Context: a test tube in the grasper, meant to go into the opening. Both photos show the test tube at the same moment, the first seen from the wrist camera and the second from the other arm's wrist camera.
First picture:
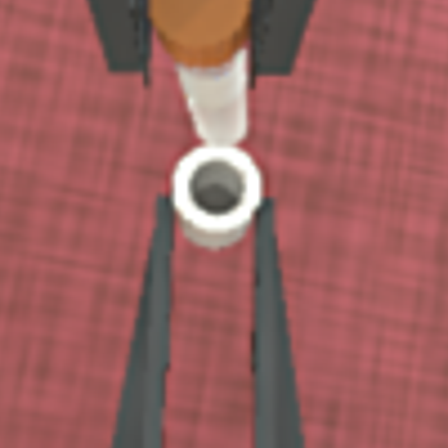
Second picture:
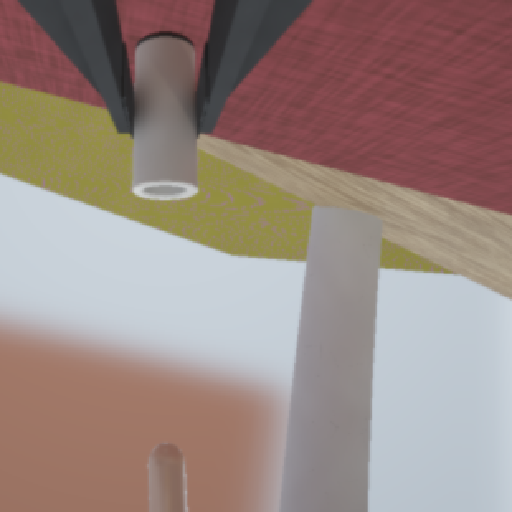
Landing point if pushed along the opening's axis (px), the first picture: [216, 173]
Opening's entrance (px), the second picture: [165, 191]
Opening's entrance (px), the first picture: [216, 187]
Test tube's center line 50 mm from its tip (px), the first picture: [213, 75]
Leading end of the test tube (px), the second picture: [165, 442]
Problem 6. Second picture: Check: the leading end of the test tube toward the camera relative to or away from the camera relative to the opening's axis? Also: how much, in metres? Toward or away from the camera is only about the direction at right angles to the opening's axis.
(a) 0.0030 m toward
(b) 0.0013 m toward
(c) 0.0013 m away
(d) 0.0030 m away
d
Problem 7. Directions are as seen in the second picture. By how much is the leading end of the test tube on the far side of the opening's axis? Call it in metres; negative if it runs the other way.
0.0030
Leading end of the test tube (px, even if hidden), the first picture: [222, 125]
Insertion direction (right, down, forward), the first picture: [-0.02, 0.19, 0.98]
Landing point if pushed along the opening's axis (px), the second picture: [165, 194]
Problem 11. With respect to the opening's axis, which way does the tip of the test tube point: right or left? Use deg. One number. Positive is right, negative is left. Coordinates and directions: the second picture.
-2
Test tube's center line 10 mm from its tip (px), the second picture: [167, 493]
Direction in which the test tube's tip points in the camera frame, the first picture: [0.02, 0.16, 0.99]
